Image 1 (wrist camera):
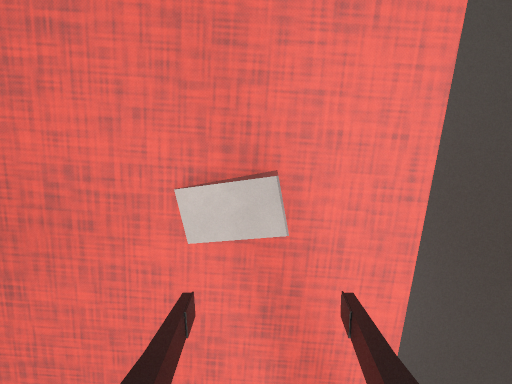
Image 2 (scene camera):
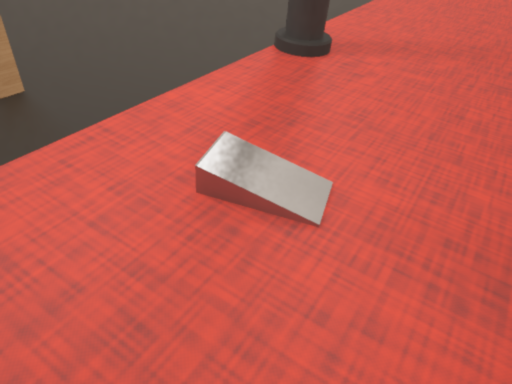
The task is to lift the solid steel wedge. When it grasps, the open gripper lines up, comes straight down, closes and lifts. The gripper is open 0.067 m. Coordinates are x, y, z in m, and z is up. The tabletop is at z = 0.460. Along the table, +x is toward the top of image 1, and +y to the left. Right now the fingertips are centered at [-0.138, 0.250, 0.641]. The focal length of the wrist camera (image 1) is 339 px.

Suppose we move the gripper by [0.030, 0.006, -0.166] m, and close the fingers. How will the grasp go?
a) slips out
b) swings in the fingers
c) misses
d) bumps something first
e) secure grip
a

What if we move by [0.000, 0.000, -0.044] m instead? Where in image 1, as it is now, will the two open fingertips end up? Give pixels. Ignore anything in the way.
[209, 261] and [324, 261]

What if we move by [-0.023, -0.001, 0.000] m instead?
[199, 346] and [340, 346]

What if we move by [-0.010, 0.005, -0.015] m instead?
[191, 305] and [322, 305]

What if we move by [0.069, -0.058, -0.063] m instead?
[309, 141] and [425, 139]

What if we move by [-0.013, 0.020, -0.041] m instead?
[176, 282] and [289, 282]

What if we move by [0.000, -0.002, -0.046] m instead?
[213, 259] and [327, 259]

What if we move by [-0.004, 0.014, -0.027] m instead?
[179, 282] and [303, 282]

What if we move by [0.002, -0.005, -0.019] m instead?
[211, 279] and [342, 279]
